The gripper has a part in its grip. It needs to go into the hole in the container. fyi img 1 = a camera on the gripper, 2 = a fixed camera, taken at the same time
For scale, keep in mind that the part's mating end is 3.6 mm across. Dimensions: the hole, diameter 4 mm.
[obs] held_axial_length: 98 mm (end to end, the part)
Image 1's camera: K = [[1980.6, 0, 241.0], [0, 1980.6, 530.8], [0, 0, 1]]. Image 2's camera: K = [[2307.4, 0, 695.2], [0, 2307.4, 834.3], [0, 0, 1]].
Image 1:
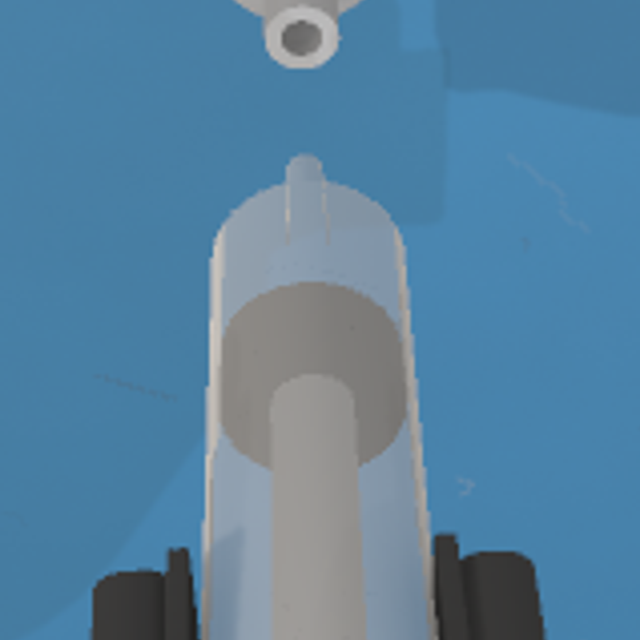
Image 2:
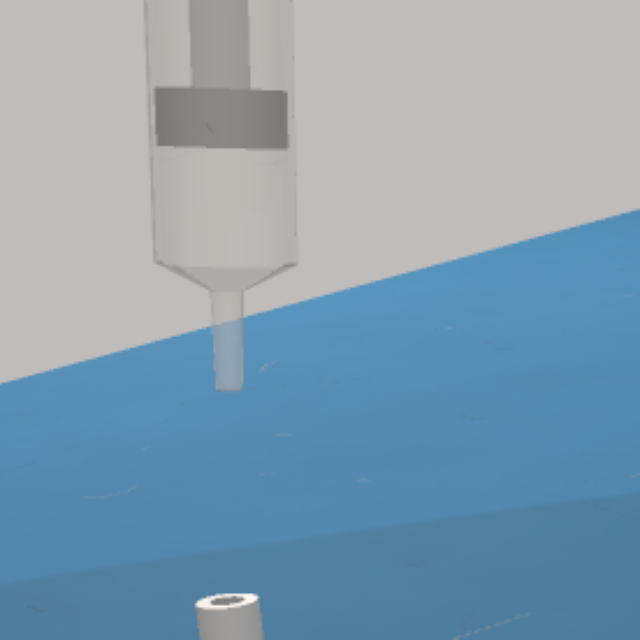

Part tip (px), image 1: [305, 168]
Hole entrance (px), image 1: [301, 38]
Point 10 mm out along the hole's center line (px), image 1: [303, 104]
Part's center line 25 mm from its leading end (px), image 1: [310, 349]
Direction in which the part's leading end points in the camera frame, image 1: [0.01, -0.69, 0.73]
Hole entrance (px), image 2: [226, 600]
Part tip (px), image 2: [229, 389]
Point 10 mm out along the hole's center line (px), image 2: [215, 514]
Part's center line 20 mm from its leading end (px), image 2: [224, 202]
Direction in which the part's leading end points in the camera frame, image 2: [-0.03, 0.96, 0.29]
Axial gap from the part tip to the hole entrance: 24 mm
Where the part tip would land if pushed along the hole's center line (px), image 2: [256, 595]
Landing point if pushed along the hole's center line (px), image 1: [301, 6]
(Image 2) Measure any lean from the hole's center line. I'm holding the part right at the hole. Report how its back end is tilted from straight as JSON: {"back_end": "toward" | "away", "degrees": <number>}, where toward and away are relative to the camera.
{"back_end": "away", "degrees": 2}
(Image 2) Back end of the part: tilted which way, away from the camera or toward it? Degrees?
Away from the camera, 2°
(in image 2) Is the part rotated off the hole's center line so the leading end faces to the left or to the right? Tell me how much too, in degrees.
6 degrees left
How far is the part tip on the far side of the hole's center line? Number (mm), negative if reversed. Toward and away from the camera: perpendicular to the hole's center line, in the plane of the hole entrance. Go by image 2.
1
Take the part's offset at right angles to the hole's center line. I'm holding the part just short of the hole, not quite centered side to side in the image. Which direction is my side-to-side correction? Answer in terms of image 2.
Leftward.
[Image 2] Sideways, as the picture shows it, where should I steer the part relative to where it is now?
Further left
